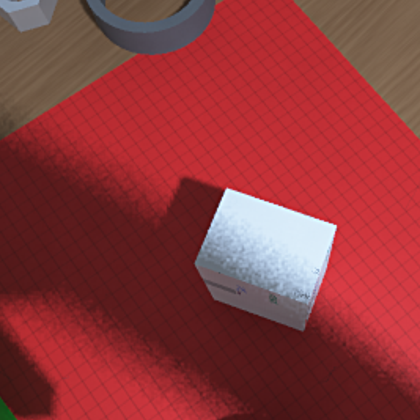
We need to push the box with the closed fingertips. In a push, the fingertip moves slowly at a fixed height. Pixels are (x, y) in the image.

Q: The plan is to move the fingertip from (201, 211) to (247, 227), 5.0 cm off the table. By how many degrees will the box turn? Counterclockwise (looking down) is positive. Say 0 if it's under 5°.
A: -14
